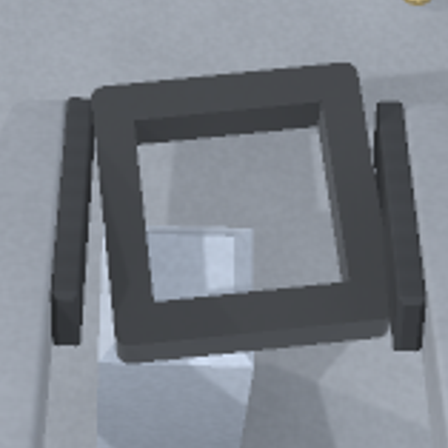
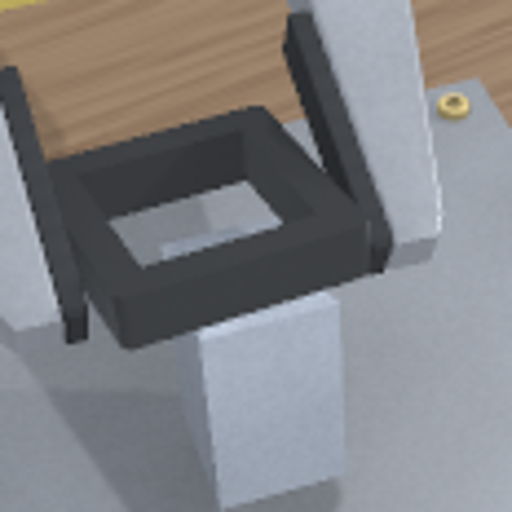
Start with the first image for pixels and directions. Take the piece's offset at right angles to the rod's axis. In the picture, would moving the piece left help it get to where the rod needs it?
Yes
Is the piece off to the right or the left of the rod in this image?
The right
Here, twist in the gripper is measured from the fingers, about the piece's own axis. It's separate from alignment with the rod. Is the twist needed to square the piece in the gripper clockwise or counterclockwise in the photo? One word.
clockwise
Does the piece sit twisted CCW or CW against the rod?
It sits twisted 7° CCW.
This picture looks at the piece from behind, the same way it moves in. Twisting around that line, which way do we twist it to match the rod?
Clockwise.
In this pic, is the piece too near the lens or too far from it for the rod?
Too far
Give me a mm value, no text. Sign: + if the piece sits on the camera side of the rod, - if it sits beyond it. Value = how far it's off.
-4
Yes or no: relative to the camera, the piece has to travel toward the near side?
Yes
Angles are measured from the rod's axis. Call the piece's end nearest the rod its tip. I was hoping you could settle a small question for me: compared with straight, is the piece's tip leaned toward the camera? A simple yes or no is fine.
No
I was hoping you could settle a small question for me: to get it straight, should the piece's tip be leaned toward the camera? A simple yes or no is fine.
Yes
